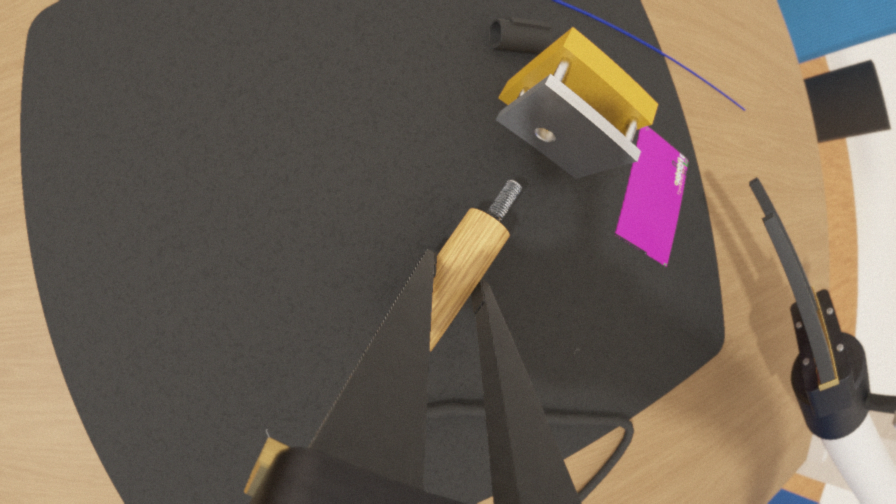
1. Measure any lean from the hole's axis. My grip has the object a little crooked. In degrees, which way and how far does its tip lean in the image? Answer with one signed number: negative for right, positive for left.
-7°

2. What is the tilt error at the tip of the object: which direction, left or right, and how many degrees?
Right, 7°

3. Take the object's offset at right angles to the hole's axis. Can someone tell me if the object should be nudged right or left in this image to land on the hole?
It should be nudged right.

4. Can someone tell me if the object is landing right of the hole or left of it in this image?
It's landing left of it.

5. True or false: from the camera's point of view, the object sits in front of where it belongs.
False
